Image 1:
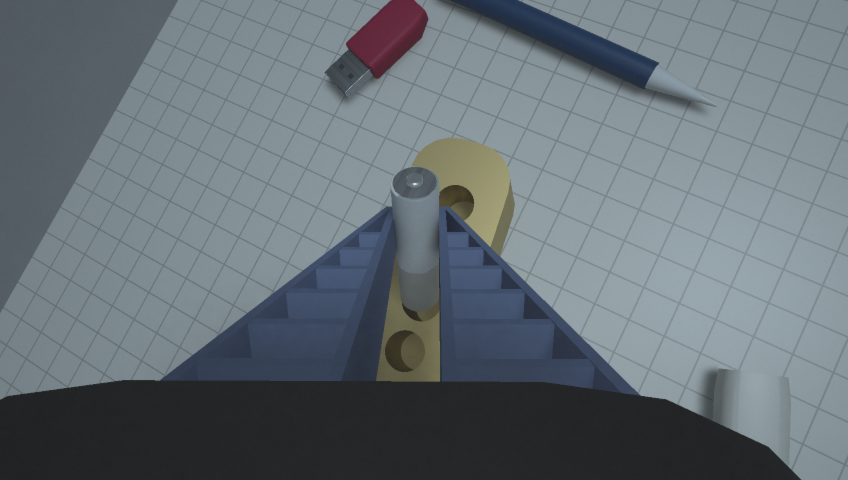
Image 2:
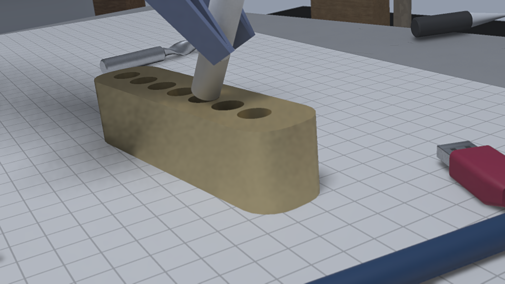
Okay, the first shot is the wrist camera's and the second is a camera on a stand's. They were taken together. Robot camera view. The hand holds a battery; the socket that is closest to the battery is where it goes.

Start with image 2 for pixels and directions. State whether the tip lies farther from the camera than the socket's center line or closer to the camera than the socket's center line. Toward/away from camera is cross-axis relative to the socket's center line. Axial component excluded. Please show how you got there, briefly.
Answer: Image 2: tip at [205, 91], socket at [203, 98]
Image 1: tip at [419, 295], socket at [421, 300]
Let g be the gap along the axis, d the offset away from image 2's camera, and s the offset to the right in image 2
s ≈ 1.0 mm
In image 2 it looks 2.2 mm out along the axis: 0.96 g + 0.27 d = 2.2
In image 1 it looks -1.0 mm across the axis (down is positive): 0.88 d - 0.47 s = -1.0
Solving: g = 2.5 mm, d = -0.6 mm
So: closer
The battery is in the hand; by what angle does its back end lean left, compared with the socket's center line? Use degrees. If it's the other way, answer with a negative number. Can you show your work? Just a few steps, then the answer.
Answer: Tip at [205, 91]
30 mm back along its center line: [222, 21]
If it were straight, that would be at [195, 6]
The difference has a component of 24.2 px right
At about 3.03 px/mm, that's 24.2 / 3.03 = 8.0 mm
Its back end leans asin(8.0 / 30) = 15° that way, so its tip points left
So: -15
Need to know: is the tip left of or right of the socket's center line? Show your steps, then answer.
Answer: Tip at [205, 91], socket at [203, 98]
Gap along the axis ≈ 2.5 mm
Pushed straight in, it lands at [206, 98]
Its miss has a component of 2.7 px right
Scale that way ≈ 2.81 px/mm
Offset = 2.7 / 2.81 = 1.0 mm
So: right
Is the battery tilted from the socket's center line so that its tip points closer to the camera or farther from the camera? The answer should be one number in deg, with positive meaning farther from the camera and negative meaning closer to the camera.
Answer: 25
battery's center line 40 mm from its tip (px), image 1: [415, 195]
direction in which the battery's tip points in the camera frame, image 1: [0.02, 0.63, 0.78]
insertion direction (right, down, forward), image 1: [0.20, 0.19, 0.96]
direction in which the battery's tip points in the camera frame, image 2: [-0.23, 0.71, 0.67]
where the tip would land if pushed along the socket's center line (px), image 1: [421, 296]
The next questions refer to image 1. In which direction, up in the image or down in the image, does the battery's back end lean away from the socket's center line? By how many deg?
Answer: up, 27°
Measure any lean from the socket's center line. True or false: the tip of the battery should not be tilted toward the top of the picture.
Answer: False
